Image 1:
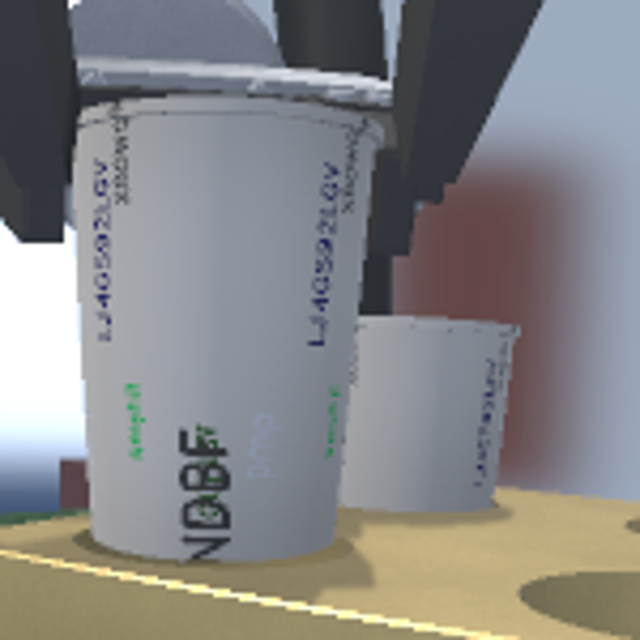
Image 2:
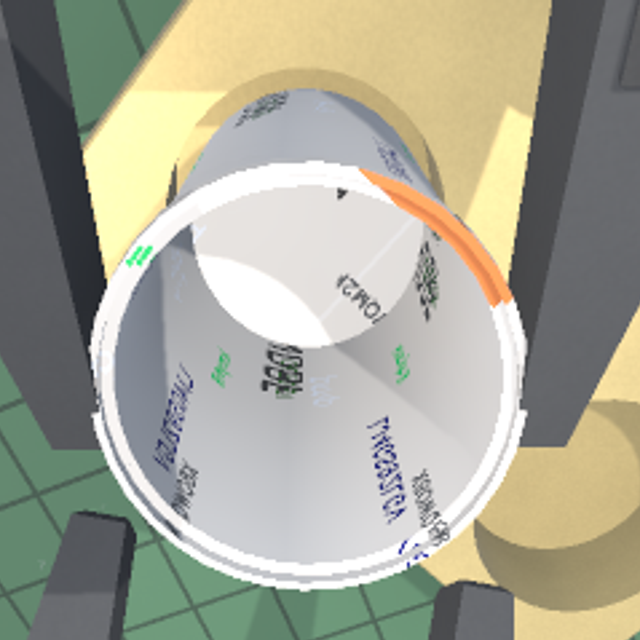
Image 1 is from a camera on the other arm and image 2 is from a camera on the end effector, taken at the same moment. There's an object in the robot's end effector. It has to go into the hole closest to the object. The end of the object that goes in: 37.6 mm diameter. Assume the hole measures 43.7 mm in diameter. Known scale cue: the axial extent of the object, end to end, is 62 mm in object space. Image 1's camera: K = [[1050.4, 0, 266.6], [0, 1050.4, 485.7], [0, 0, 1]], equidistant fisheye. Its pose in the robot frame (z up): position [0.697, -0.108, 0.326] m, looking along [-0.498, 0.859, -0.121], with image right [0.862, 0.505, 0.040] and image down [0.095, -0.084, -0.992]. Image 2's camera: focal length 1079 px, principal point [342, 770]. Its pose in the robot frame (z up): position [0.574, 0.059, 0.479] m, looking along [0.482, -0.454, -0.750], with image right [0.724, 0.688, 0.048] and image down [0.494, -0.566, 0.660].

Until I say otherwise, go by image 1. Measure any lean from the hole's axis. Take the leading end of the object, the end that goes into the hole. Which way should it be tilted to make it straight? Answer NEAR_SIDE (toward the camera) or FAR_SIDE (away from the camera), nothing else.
NEAR_SIDE
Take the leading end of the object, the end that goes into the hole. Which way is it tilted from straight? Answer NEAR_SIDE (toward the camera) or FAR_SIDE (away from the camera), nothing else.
FAR_SIDE
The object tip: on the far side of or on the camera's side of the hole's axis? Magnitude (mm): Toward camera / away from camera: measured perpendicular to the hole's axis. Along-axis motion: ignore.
Far side, 1 mm
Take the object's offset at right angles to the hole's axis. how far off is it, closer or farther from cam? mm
farther, 1 mm
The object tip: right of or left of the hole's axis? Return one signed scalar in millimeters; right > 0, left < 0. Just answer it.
0
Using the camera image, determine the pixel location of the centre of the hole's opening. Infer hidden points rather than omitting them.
[213, 540]
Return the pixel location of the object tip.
[213, 534]
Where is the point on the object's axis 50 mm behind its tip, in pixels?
[221, 210]
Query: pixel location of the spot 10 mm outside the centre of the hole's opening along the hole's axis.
[215, 476]
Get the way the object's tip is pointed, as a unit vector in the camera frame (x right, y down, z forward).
[-0.03, 0.99, 0.15]
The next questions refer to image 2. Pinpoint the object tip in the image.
[307, 229]
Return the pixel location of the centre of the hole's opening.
[307, 233]
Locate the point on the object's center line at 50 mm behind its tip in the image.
[309, 360]
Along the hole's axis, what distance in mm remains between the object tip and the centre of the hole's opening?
1 mm
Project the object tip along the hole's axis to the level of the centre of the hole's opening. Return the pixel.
[307, 227]
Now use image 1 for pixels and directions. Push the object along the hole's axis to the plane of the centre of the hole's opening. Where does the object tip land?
[213, 539]
